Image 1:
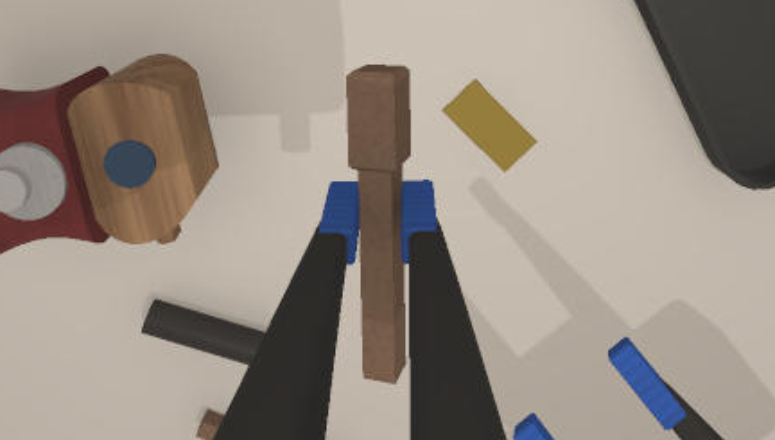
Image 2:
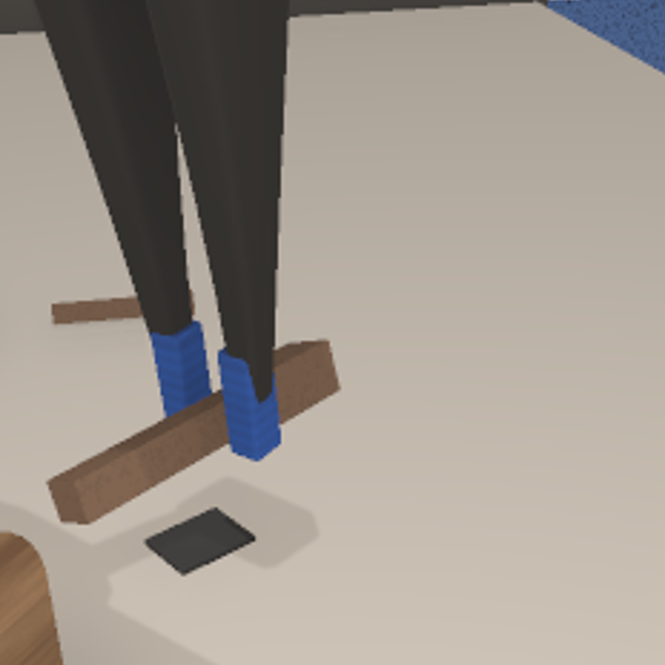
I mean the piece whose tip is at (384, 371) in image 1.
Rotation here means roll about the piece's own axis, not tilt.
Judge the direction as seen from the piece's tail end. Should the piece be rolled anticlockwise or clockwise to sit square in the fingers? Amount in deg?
anticlockwise, 18 degrees
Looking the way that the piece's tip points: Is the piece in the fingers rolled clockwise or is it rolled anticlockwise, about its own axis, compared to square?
clockwise
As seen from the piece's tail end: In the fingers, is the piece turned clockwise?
yes
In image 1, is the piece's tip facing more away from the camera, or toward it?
away
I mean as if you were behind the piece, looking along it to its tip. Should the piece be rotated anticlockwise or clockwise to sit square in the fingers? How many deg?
anticlockwise, 18 degrees
